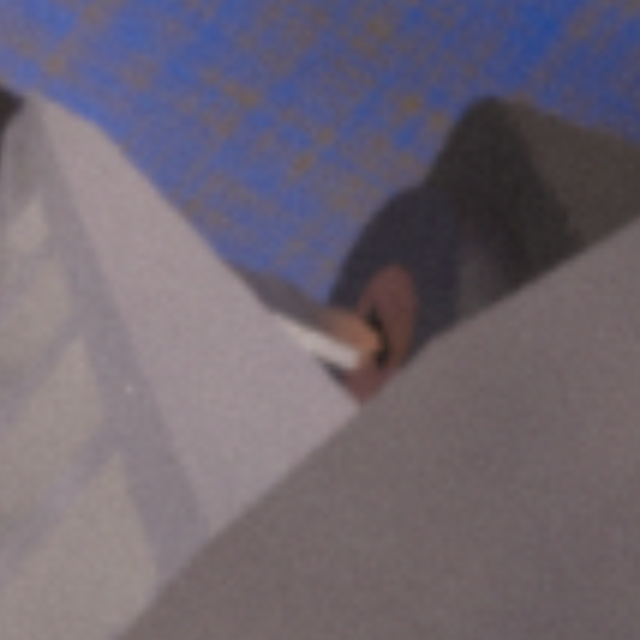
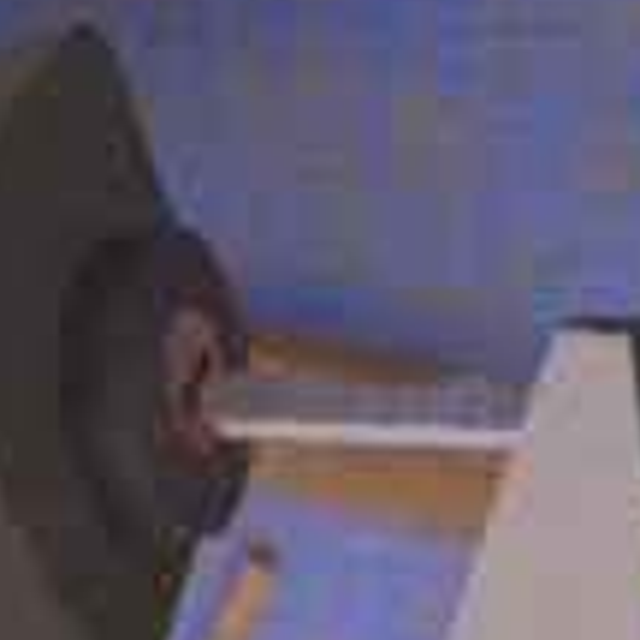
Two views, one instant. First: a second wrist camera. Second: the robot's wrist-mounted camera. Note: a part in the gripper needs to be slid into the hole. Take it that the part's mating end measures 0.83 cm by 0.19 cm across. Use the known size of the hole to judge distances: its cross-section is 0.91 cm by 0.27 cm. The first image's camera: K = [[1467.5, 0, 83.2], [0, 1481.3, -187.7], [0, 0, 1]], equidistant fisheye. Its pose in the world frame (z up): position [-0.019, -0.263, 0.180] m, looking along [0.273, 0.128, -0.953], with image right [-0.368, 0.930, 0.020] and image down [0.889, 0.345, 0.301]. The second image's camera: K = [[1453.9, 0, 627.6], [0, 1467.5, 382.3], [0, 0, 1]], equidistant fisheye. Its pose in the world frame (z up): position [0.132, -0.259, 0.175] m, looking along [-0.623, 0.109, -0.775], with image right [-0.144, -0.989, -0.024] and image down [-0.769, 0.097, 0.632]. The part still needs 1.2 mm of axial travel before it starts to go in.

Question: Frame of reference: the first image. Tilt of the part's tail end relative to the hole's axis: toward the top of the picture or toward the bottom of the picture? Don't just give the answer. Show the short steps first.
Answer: Tip at (372, 347)
10 mm back along its center line: (287, 308)
If it were straight, that would be at (278, 322)
The difference has a component of 15.4 px toward the top of the picture
At about 10.71 px/mm, that's 15.4 / 10.71 = 1.4 mm
Its tail end leans asin(1.4 / 10) = 8° that way, so its tip points toward the bottom of the picture
Answer: up
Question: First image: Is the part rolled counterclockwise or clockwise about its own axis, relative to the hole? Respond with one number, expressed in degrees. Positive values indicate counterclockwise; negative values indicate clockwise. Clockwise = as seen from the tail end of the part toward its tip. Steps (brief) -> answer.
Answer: Across its tip, its midline runs from (366, 354) to (377, 340)
Matched to the hole, that would run from (366, 354) to (378, 340)
So it's rolled about 2° counterclockwise
Answer: +2
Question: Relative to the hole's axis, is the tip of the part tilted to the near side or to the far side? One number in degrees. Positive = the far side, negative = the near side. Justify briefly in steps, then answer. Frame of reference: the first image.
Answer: If it were straight, the part would be seen about 65° from end-on
It's seen about 60° from end-on
Its tail end leans 65 - 60 = 5° to the near side, so its tip points to the far side
Answer: +5
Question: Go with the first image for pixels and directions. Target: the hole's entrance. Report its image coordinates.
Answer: (377, 336)
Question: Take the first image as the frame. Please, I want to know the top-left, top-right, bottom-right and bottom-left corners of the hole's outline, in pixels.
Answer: (375, 298), (393, 354), (380, 375), (363, 319)
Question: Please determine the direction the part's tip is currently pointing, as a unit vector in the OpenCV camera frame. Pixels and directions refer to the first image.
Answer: [0.85, 0.49, 0.17]
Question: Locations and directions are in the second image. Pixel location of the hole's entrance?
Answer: (197, 381)
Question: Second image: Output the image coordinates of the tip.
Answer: (202, 396)
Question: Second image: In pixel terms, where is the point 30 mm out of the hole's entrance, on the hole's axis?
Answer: (491, 350)
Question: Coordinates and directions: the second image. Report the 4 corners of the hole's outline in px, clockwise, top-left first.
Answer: (203, 342), (212, 363), (190, 422), (180, 400)
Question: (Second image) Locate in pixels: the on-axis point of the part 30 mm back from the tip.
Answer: (508, 408)
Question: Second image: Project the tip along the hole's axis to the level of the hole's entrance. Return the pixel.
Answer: (191, 398)
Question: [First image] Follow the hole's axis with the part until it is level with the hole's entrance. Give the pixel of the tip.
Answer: (382, 350)
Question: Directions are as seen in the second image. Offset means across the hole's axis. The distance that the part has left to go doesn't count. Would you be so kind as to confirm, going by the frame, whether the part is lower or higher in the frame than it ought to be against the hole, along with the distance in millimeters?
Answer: Lower, 1.5 mm
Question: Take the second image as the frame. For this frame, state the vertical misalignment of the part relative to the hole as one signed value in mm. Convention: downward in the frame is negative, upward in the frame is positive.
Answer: -1.5 mm
